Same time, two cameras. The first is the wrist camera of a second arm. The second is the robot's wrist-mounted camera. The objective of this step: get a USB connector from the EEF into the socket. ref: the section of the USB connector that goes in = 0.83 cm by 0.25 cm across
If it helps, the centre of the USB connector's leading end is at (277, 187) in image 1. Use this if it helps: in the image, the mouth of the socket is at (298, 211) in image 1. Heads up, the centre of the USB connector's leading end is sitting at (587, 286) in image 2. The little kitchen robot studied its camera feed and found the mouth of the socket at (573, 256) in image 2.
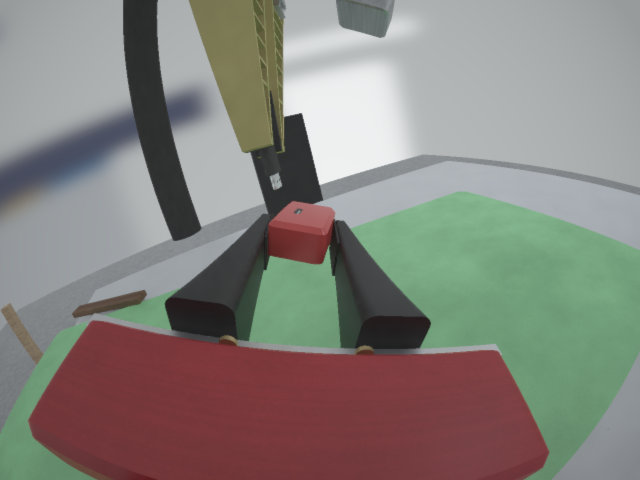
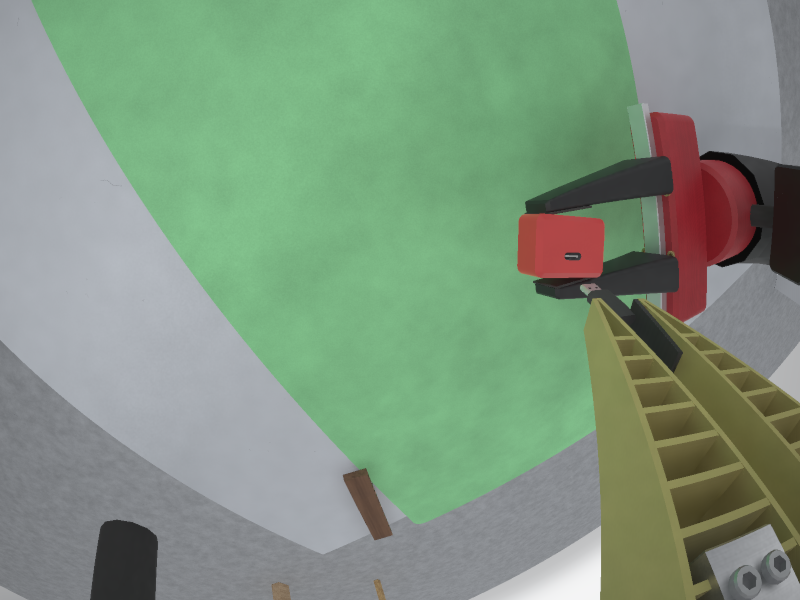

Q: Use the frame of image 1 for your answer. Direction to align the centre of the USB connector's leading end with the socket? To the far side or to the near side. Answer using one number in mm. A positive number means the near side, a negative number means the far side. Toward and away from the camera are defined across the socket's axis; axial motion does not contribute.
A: 2.2
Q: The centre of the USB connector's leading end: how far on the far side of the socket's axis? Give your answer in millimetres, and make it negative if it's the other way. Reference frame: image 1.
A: 2.2
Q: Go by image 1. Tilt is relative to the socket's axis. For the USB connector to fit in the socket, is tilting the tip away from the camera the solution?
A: Yes
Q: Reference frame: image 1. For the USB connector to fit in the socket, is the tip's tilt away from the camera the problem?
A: No
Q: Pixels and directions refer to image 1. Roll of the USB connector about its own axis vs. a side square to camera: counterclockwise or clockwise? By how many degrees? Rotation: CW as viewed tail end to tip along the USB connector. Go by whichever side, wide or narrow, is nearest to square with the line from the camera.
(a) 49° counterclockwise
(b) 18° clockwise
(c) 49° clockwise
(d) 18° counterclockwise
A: b
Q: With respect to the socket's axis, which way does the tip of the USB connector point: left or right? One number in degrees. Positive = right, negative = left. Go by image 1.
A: 21
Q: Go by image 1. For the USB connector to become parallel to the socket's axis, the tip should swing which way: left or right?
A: Left
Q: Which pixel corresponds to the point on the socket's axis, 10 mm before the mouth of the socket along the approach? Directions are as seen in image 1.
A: (300, 190)
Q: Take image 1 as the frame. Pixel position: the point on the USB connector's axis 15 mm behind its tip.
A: (269, 157)
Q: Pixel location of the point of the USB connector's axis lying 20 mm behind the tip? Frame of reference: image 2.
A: (618, 314)
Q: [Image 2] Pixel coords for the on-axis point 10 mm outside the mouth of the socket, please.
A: (588, 258)
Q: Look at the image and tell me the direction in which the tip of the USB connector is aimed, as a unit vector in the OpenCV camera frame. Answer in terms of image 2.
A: [-0.23, -0.52, 0.82]
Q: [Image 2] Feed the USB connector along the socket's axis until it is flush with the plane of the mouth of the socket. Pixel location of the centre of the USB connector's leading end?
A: (572, 282)
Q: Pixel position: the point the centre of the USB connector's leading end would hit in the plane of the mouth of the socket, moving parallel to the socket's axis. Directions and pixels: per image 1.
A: (276, 207)
